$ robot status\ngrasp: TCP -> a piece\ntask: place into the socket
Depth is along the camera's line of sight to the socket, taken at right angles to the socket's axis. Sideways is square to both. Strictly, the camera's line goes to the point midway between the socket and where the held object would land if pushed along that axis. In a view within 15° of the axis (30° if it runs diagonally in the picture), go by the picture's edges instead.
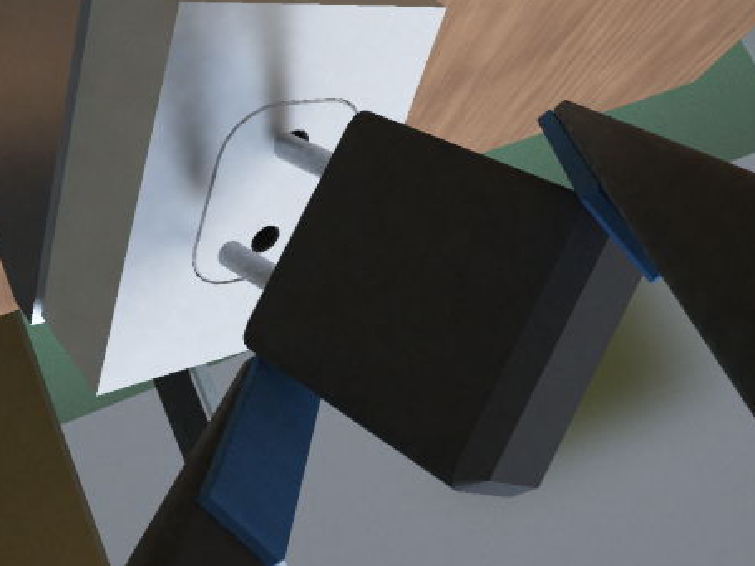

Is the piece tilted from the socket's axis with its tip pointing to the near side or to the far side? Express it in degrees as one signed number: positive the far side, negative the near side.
9
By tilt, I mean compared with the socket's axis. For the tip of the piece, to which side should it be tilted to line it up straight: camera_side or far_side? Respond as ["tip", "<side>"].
["tip", "camera_side"]
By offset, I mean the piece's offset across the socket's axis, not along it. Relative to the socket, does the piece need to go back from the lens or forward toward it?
Back from the lens, 6.9 mm.
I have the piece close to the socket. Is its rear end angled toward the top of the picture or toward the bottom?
Top
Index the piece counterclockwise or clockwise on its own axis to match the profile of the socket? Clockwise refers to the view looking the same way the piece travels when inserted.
Counterclockwise
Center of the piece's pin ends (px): [255, 198]
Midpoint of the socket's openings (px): [279, 193]
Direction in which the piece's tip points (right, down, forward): [-0.73, -0.34, 0.59]
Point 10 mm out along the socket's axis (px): [314, 228]
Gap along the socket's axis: 2.9 mm
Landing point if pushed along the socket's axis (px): [245, 188]
